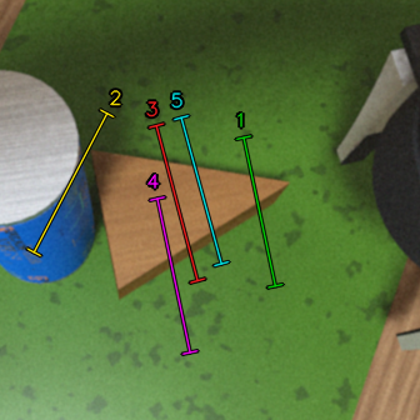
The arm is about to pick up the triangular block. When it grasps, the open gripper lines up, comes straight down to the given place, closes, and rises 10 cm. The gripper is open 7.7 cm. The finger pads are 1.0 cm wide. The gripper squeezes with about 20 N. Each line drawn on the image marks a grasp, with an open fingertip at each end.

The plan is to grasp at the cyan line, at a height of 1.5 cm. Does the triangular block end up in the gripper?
Yes
